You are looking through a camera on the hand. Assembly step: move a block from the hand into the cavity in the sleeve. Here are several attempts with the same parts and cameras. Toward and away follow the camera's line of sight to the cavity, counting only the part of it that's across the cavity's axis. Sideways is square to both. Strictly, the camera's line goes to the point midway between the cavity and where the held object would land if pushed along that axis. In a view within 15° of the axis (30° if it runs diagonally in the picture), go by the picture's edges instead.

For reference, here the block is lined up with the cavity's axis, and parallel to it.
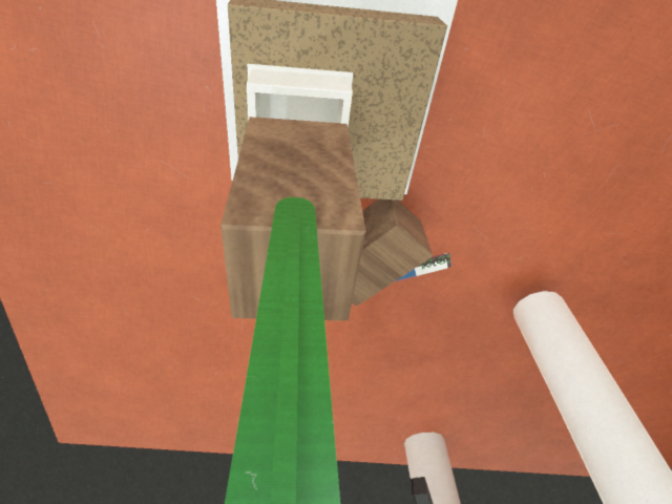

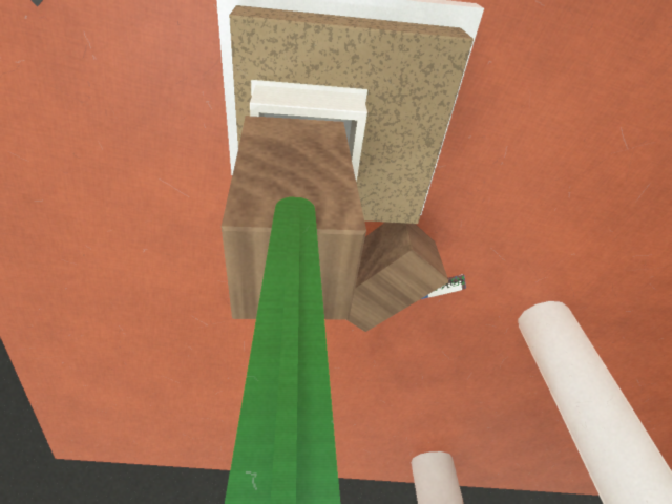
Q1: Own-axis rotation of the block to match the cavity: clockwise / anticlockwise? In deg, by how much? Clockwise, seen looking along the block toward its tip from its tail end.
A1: 0.0 deg
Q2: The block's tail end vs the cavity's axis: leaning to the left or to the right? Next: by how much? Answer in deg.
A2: Right, 2.1 deg
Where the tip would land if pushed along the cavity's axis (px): (293, 160)

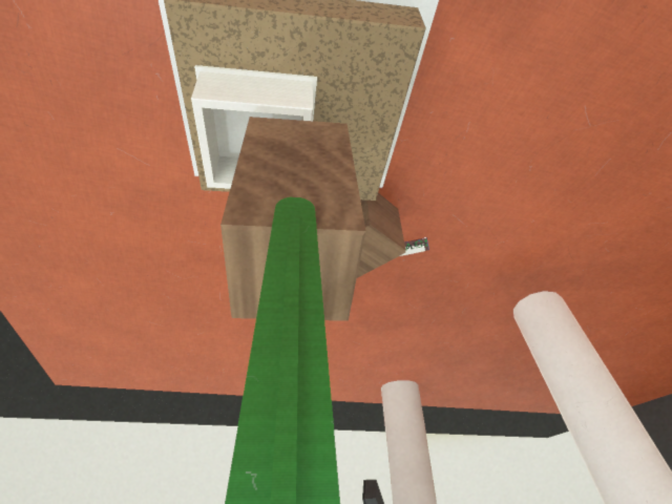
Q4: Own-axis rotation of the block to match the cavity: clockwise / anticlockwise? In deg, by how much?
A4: Clockwise, 0.9 deg
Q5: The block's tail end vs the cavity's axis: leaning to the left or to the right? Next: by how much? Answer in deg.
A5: Left, 1.2 deg
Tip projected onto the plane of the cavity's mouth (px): (297, 155)

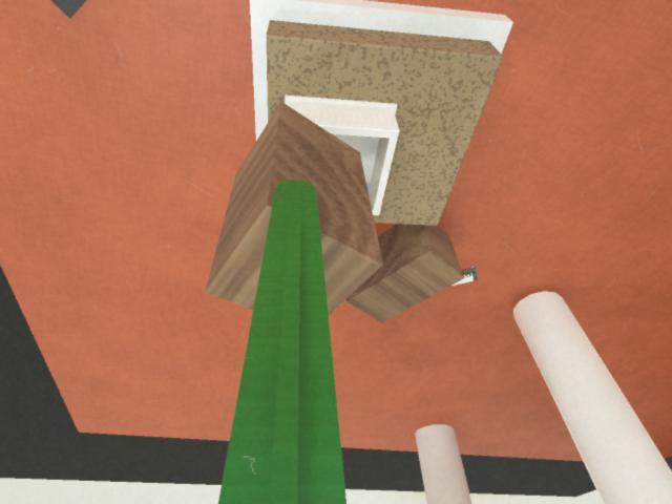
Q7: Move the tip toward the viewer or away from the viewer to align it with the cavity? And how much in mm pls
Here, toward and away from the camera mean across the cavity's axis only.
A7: Away, 9 mm
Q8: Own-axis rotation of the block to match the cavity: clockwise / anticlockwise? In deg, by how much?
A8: Anticlockwise, 30.0 deg
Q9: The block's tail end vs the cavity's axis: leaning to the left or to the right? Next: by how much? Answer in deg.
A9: Right, 0.5 deg
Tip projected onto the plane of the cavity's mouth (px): (297, 159)

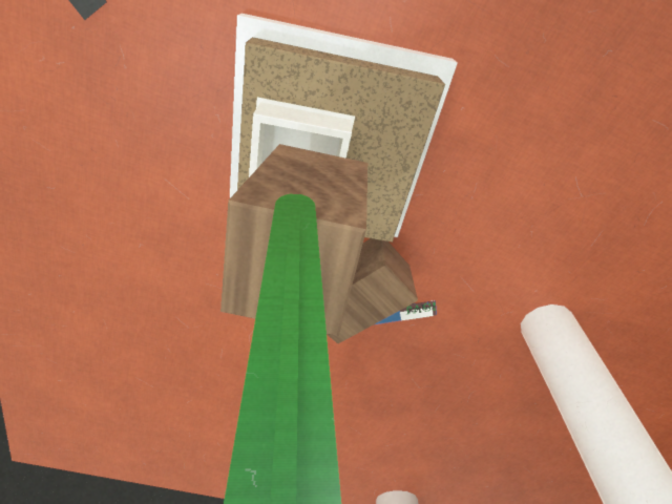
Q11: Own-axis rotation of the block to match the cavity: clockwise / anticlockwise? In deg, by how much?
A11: Clockwise, 0.2 deg
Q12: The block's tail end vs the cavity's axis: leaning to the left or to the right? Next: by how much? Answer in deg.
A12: Left, 5.4 deg
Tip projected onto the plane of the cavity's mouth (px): (318, 172)

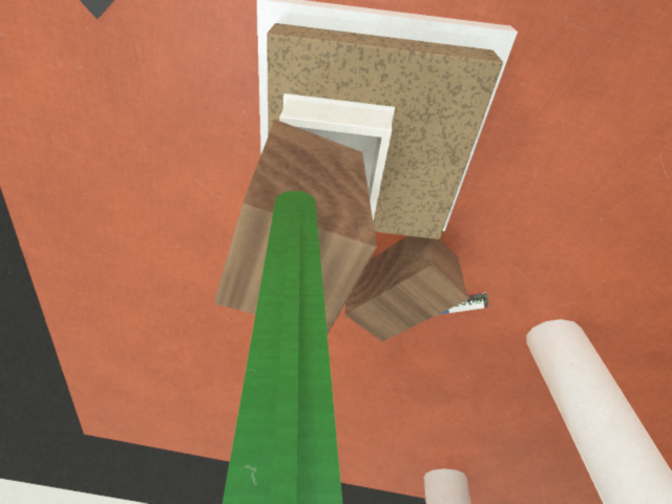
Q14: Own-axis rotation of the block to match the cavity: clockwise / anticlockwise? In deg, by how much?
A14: Anticlockwise, 15.6 deg
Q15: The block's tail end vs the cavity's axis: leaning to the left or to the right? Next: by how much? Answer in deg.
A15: Right, 3.1 deg
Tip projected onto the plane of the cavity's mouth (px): (305, 170)

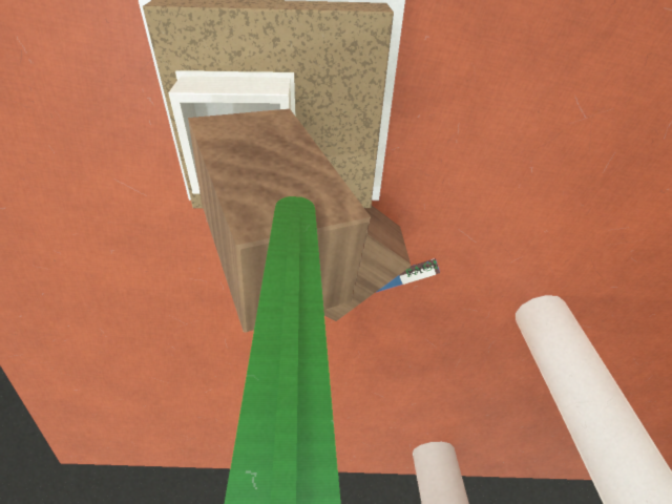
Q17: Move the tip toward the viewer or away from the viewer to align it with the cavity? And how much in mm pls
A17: Away, 3 mm
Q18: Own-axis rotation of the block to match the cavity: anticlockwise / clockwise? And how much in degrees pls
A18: Anticlockwise, 3.7 deg
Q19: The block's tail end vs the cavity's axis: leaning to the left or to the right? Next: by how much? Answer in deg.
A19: Right, 21.5 deg
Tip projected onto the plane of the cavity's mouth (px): (245, 146)
